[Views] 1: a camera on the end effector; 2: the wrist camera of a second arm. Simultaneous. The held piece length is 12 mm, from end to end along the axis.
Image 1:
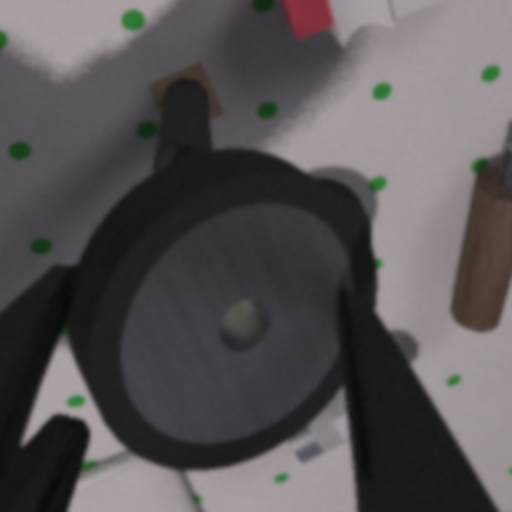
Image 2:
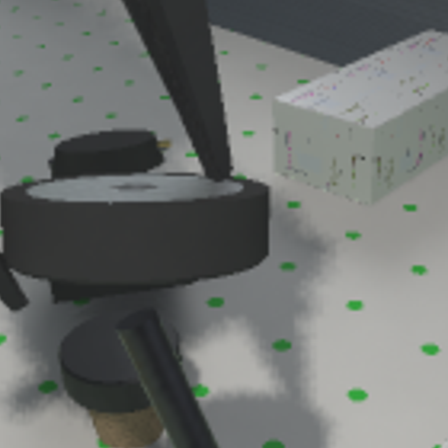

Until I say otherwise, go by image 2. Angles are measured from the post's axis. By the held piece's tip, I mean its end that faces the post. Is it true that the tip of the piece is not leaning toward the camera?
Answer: No
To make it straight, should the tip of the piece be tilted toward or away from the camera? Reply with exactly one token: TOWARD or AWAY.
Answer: AWAY
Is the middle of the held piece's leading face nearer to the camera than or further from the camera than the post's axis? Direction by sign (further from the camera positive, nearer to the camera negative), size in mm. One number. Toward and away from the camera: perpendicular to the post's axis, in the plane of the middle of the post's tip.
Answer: 1.5
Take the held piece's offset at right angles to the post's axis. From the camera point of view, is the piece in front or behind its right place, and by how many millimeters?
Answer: Behind, 1.5 mm
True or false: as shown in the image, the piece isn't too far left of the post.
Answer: True
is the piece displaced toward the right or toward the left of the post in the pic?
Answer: toward the right
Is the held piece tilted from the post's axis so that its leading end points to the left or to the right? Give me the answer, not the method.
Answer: Left
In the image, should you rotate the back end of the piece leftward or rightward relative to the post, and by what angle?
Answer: Leftward, 23°
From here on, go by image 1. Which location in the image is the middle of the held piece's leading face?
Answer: (211, 286)
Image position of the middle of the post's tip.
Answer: (181, 263)
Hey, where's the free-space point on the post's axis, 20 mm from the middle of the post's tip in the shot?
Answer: (180, 320)
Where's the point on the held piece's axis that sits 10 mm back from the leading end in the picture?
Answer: (239, 319)
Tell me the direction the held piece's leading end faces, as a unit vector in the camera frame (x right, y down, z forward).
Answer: [-0.45, -0.21, 0.87]
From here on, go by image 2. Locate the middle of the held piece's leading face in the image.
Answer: (135, 256)
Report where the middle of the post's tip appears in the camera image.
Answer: (136, 319)
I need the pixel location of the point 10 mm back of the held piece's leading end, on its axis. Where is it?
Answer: (134, 197)
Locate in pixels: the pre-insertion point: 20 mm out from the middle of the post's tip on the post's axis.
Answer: (87, 214)
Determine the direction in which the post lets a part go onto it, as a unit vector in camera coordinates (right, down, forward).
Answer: [0.35, 0.84, 0.42]
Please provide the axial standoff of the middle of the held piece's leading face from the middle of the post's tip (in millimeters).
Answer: 9.7 mm
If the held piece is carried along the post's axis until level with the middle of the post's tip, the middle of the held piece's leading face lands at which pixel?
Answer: (158, 305)
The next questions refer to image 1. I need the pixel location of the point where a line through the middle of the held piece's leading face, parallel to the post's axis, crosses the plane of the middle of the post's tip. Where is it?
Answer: (210, 261)
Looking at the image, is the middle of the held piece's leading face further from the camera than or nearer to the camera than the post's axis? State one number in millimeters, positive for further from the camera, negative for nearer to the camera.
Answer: -0.1
